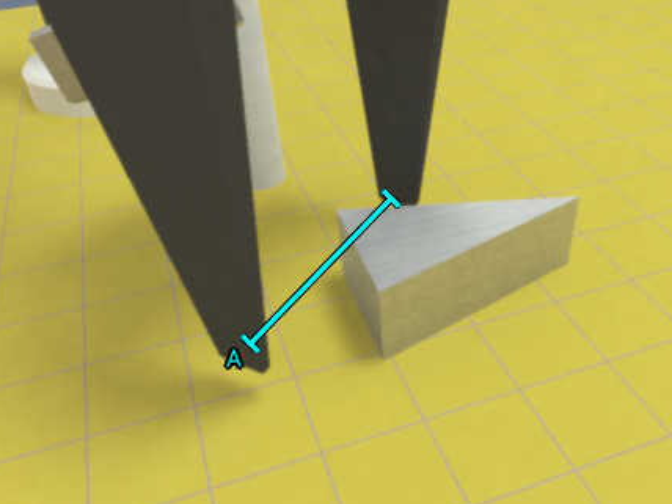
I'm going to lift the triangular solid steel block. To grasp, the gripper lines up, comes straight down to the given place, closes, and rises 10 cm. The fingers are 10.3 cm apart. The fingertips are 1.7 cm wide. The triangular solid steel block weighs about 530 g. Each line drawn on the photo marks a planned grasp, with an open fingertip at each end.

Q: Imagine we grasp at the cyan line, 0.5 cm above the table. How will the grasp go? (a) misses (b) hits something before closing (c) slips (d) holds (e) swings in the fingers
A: c
